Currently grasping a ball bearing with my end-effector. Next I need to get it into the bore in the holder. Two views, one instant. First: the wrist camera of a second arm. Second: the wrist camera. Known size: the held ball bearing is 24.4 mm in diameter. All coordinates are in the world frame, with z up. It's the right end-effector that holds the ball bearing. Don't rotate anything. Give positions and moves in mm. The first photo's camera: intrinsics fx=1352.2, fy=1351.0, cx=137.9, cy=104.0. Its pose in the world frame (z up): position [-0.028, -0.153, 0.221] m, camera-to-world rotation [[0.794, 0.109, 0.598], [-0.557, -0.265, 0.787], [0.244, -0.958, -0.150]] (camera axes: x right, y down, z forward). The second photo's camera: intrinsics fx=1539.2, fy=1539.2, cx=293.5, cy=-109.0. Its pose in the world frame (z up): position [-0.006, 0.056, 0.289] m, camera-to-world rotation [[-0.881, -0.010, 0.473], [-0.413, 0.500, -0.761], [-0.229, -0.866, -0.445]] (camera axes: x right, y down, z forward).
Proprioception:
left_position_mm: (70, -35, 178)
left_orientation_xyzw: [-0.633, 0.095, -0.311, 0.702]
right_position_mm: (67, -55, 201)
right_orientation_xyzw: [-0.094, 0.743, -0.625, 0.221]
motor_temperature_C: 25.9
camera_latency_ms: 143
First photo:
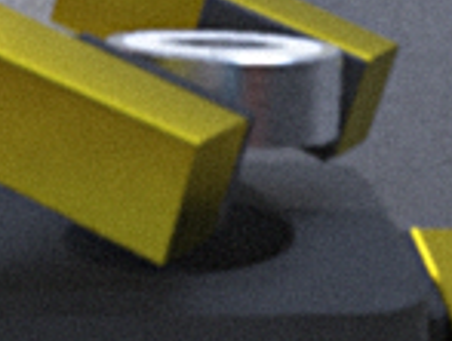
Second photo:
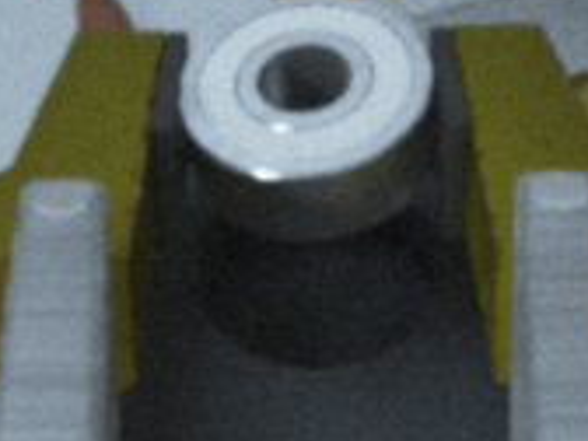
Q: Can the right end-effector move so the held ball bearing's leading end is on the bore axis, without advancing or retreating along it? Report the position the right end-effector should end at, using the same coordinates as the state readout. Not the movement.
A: (65, -51, 200)
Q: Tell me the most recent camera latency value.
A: 143 ms
